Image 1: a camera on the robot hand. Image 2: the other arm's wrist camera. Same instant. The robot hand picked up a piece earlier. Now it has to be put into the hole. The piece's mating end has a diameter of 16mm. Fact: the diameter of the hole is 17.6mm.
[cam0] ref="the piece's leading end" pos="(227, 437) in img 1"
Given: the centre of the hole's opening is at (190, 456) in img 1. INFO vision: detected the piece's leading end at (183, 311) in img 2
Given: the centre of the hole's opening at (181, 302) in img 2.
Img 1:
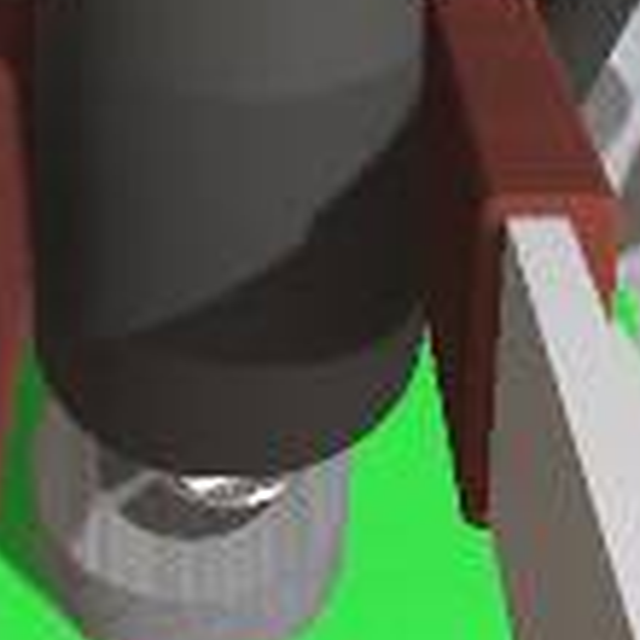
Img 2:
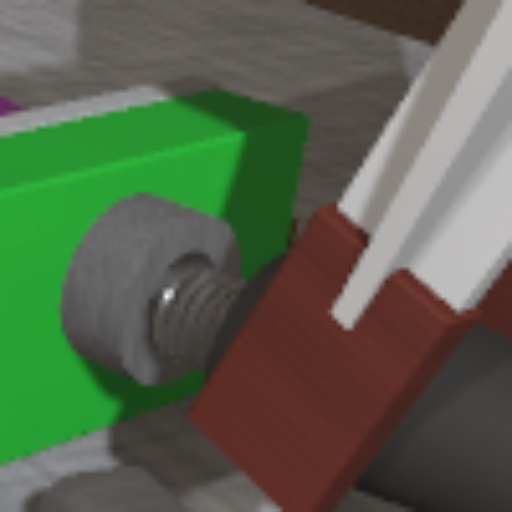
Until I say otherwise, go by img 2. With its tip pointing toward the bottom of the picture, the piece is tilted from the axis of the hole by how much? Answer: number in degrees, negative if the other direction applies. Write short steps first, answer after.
Tip at (183, 311)
50 mm back along its center line: (457, 424)
If it were straight, that would be at (457, 424)
The difference has a component of 0.0 px toward the bottom of the picture
At about 7.12 px/mm, that's 0.0 / 7.12 = 0.0 mm
Its tail end leans asin(0.0 / 50) = 0° that way
Answer: 0
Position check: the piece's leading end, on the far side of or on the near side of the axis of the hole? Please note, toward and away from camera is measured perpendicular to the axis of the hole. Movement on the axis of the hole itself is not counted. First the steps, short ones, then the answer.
Img 2: tip at (183, 311), hole at (181, 302)
Img 1: tip at (227, 437), hole at (190, 456)
Let g be the gap along the axis, d the offset away from img 2's camera, and s the offset downward in img 2
s ≈ 1.2 mm
In img 2 it looks 0.9 mm out along the axis: 0.83 g + 0.56 d = 0.9
In img 1 it looks 3.3 mm across the axis (right is positive): -0.9 d + 0.43 s = 3.3
Solving: g = 3.2 mm, d = -3.1 mm
Answer: Near side
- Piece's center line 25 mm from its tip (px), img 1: (227, 258)
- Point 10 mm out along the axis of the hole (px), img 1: (189, 390)
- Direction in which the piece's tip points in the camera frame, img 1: [0.01, 0.72, 0.69]
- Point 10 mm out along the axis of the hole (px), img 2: (230, 322)
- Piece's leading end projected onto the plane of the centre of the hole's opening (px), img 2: (168, 304)
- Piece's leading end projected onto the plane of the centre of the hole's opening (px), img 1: (227, 457)
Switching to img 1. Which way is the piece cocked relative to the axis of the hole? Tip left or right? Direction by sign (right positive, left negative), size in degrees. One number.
0
